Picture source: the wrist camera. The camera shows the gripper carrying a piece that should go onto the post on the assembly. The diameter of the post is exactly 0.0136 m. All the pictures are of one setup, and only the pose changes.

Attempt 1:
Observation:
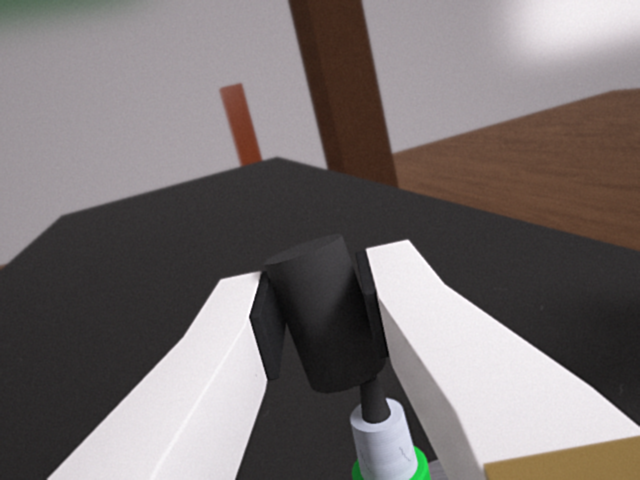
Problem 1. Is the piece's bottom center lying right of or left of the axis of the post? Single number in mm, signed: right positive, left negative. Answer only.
-3.9
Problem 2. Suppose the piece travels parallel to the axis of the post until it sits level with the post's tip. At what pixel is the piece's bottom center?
(350, 379)
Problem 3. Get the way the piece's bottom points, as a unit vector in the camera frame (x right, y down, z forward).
[0.34, 0.93, 0.13]

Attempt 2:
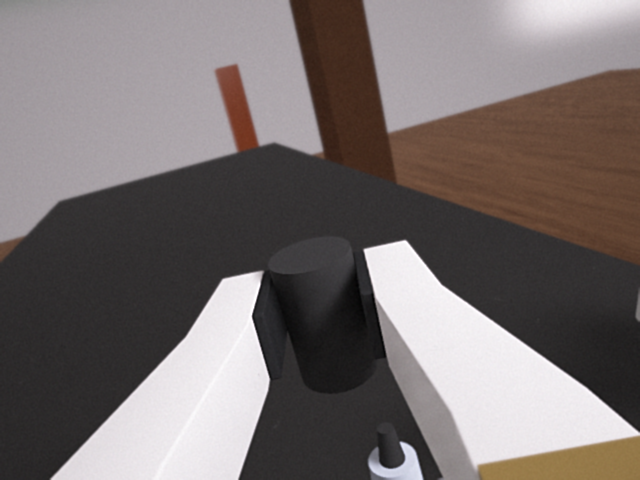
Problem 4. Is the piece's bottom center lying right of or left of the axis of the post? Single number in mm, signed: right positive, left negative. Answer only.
-7.4
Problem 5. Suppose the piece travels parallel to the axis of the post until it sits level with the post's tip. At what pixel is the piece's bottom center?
(356, 436)
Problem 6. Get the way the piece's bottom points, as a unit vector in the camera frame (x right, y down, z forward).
[0.23, 0.91, 0.35]

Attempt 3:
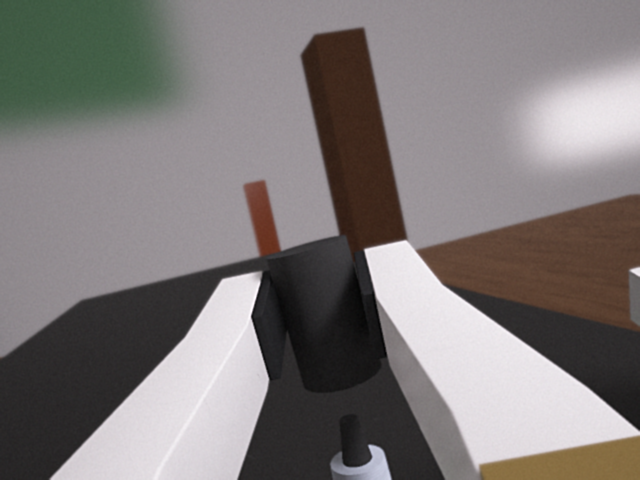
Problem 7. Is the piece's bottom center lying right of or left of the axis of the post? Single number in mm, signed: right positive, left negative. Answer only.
0.8
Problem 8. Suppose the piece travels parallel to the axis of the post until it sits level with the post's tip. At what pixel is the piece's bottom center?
(351, 413)
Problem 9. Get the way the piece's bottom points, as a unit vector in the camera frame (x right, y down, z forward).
[0.27, 0.96, 0.09]

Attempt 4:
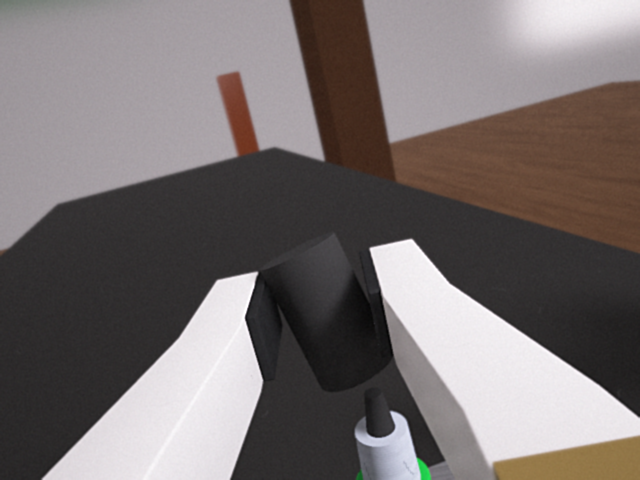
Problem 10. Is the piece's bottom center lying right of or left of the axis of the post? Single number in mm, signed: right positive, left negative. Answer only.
-2.2
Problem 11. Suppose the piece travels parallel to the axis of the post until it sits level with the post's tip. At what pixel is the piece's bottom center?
(362, 391)
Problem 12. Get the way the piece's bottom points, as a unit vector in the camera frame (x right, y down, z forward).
[0.45, 0.89, 0.10]

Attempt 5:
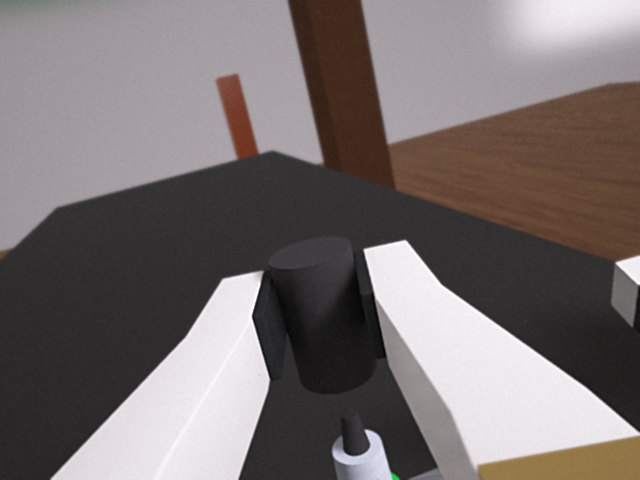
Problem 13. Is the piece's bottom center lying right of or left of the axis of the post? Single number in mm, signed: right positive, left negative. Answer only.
0.0
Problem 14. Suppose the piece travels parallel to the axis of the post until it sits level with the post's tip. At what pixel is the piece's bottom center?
(348, 413)
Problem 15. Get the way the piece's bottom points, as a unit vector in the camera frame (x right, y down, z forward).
[0.22, 0.93, 0.29]
